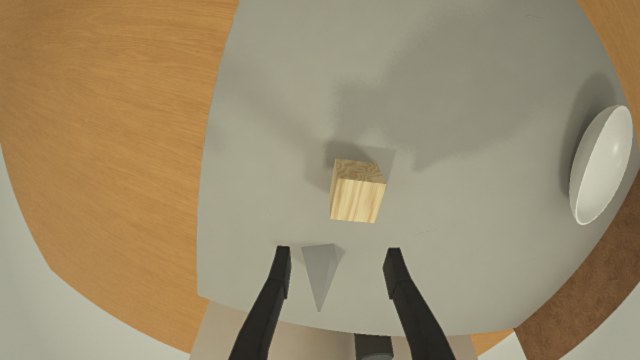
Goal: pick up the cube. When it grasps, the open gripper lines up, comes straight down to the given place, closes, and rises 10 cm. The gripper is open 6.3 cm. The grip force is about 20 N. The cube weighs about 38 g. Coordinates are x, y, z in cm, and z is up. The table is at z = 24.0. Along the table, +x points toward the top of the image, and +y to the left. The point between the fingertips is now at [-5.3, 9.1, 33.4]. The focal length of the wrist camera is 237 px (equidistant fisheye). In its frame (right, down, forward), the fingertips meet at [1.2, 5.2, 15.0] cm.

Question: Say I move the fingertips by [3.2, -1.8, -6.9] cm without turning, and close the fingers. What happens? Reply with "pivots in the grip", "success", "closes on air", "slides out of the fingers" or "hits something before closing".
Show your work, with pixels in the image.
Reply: Open fingertips: [319, 167] and [393, 170]
Their height above the table: 2.5 cm
Way in: clear.
The fingers overlap it by 1.5 cm from their tips.
Width at the pads: 3.9 cm
Once gripped, the pads press on it head-on.
Weight: about 38 g
Center of mass: [354, 189], 1.9 cm horizontally from the middle of where it's gripped
The pads can hold that.
Answer: success
